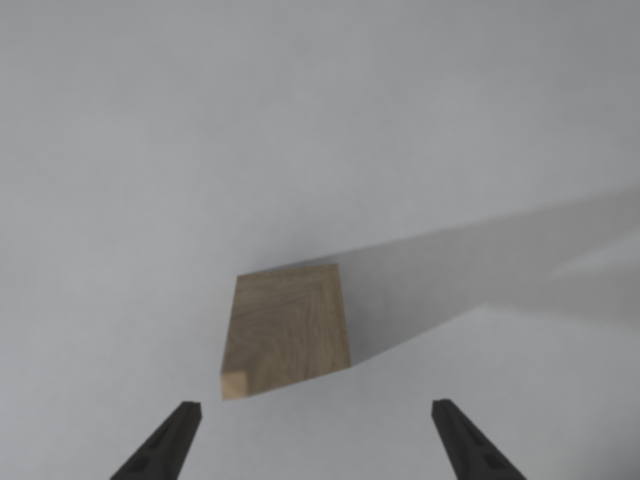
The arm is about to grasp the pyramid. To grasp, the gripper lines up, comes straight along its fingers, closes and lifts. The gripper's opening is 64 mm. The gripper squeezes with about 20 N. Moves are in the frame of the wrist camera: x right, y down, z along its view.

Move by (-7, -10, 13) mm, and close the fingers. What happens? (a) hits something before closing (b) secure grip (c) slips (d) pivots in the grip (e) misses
b
